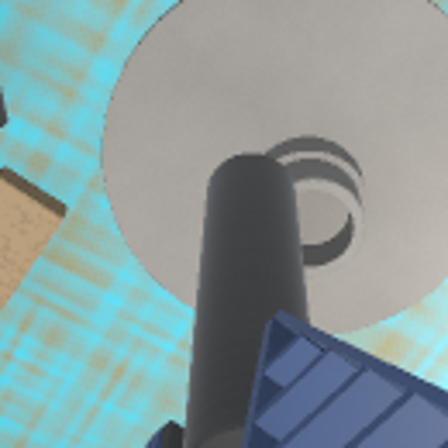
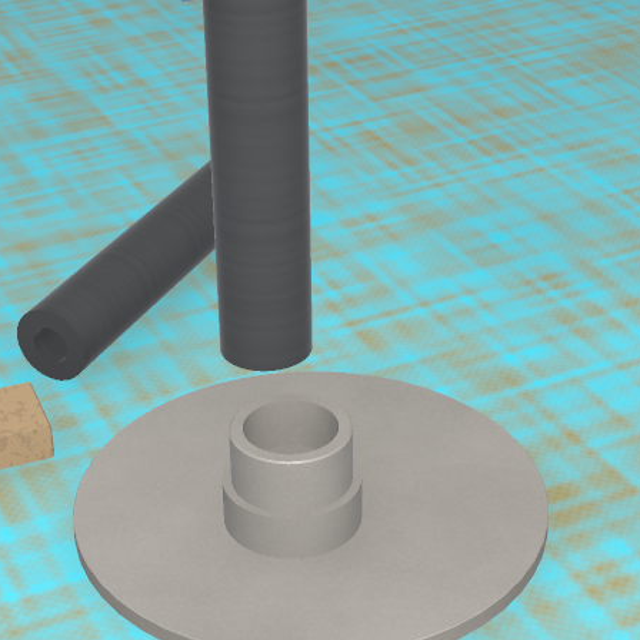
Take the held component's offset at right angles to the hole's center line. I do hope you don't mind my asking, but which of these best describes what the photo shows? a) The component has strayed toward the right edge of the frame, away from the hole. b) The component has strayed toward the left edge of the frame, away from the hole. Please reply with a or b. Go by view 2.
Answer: b
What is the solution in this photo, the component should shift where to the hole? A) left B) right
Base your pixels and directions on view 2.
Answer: B
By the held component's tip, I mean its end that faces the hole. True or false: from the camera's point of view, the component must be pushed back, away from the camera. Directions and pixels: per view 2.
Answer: False
